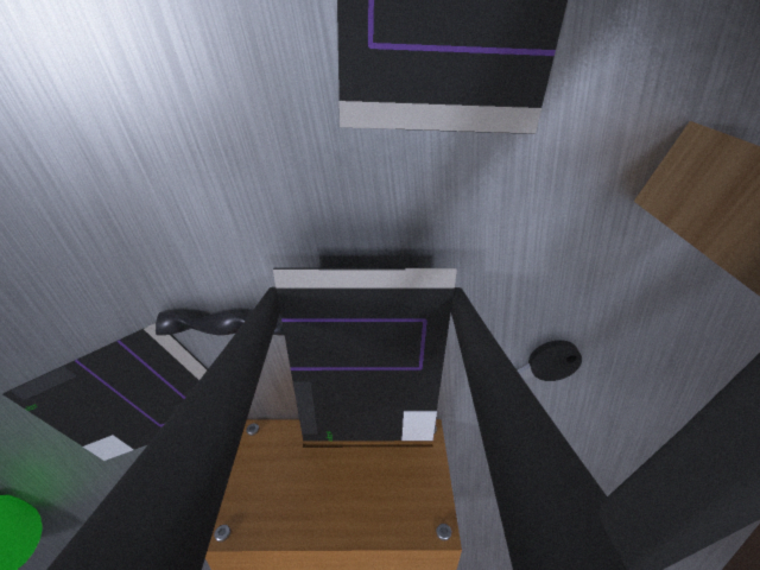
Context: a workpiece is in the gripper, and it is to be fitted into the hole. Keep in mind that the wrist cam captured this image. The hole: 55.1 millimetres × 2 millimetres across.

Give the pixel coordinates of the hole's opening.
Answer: [368, 445]
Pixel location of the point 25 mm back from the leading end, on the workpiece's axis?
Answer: [367, 401]
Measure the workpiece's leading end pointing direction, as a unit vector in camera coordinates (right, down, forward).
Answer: [-0.01, 0.81, 0.58]
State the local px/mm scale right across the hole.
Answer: 2.4
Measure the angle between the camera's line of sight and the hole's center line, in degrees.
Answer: 34°
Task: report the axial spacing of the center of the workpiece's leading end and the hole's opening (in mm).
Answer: 3.1 mm
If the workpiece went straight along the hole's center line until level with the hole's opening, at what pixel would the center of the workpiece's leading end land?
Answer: [368, 444]
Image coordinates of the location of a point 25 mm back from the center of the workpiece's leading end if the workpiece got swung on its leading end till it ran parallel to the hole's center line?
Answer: [367, 400]
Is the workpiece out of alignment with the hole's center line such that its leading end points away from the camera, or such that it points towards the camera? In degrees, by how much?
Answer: away, 1°
